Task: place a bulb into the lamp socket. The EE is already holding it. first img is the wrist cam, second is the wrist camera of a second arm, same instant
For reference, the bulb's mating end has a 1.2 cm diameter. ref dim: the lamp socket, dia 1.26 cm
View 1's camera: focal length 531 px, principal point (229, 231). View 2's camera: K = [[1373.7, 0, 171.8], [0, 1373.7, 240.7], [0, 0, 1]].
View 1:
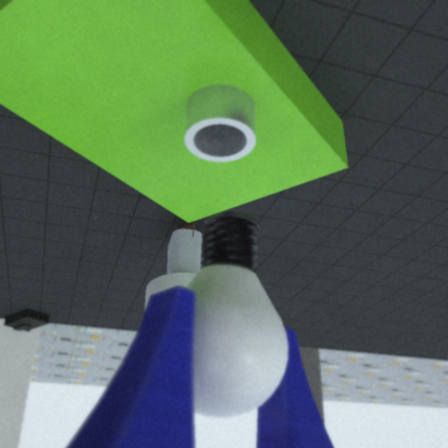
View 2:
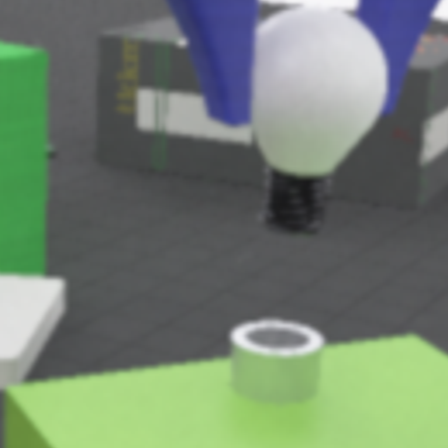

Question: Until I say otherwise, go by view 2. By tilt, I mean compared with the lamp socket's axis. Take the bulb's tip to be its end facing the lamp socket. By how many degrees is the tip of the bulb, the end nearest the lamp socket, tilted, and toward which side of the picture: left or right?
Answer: 4° to the left

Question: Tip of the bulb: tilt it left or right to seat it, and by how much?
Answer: Right by 4°

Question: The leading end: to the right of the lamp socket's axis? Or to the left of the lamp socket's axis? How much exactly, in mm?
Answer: right, 1 mm

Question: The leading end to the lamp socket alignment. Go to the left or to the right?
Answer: left

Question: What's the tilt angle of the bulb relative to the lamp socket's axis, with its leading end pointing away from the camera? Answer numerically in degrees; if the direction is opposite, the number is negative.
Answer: 5

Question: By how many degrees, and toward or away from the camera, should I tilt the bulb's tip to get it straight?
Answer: 5 degrees, toward the camera.

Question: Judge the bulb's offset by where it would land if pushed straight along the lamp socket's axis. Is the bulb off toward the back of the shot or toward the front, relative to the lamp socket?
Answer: Toward the back
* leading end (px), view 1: (232, 222)
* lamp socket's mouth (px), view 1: (220, 141)
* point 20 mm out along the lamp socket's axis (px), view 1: (219, 215)
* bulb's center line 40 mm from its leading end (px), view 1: (215, 416)
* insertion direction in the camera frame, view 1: [0.00, -0.89, 0.46]
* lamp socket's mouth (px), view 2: (277, 337)
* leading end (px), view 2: (291, 224)
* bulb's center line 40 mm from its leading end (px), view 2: (321, 9)
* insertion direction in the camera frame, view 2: [-0.04, 0.96, 0.28]
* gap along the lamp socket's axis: 21 mm
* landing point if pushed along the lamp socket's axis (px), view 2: (284, 333)
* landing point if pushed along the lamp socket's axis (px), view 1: (232, 143)
